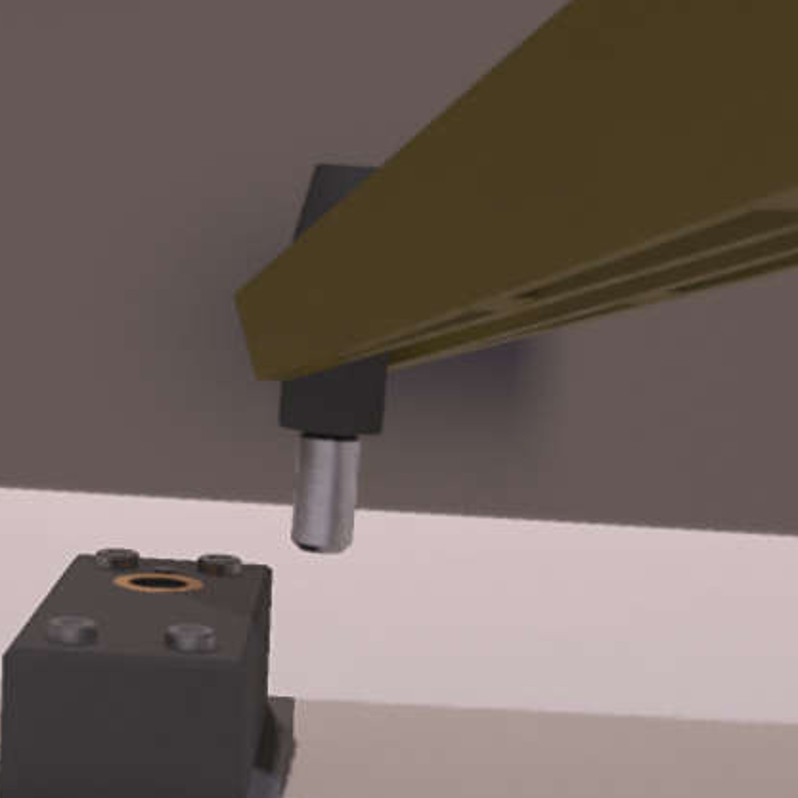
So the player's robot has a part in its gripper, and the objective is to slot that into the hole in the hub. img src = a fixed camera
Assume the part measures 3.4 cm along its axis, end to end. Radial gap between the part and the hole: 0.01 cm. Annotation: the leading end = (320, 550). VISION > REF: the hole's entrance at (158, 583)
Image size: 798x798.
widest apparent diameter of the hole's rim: 60 px
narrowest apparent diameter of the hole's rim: 12 px
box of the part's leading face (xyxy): [299, 546, 342, 554]
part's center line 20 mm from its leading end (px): (337, 328)
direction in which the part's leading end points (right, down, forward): [-0.06, 0.99, 0.09]
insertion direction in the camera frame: [-0.03, 0.99, 0.11]
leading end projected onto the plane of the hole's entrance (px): (317, 620)

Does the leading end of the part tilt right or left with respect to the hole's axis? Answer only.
left

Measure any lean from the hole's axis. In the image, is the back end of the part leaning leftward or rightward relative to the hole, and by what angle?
Rightward, 1.8°

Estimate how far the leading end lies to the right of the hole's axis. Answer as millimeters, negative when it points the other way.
14.9

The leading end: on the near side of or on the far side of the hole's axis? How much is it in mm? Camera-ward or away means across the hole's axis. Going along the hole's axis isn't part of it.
near side, 13.5 mm
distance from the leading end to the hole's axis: 20.1 mm
